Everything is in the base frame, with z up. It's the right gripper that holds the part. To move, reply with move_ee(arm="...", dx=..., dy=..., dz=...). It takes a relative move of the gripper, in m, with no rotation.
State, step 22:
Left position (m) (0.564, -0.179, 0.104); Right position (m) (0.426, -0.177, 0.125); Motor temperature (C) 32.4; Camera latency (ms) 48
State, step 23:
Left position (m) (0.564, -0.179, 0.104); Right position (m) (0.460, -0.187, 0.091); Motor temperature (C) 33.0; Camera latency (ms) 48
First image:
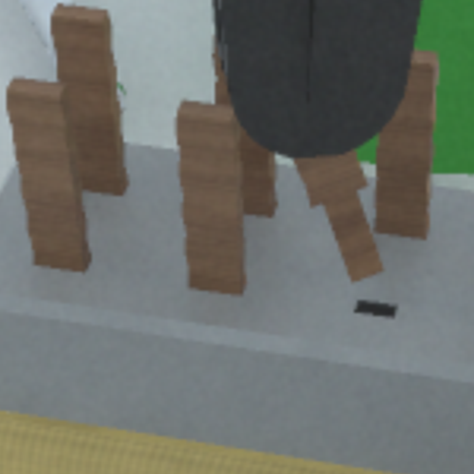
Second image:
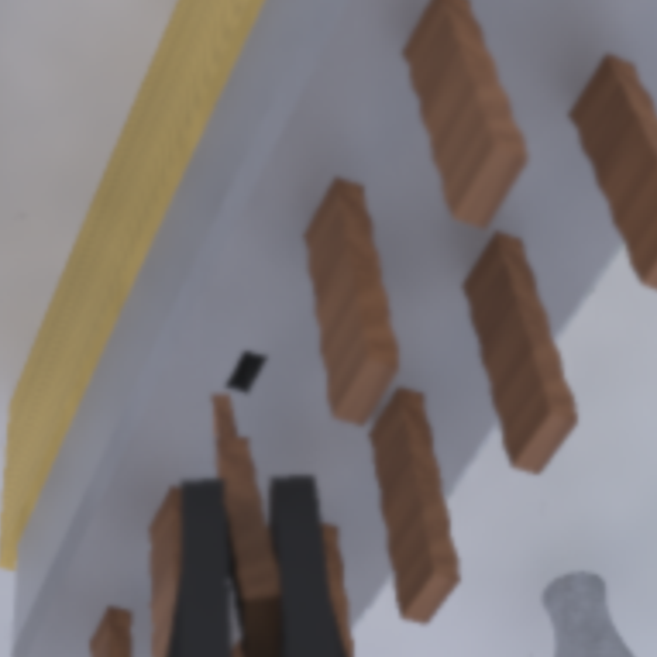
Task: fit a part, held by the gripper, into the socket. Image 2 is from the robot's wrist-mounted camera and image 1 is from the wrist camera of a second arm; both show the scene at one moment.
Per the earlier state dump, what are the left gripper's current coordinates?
(0.564, -0.179, 0.104)
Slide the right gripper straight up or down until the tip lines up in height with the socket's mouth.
move_ee(arm="right", dx=0.000, dy=0.000, dz=-0.009)
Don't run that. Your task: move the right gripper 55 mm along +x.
move_ee(arm="right", dx=0.055, dy=0.000, dz=0.000)
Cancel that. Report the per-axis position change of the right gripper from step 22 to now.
(0.034, -0.010, -0.034)
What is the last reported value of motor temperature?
33.0 C
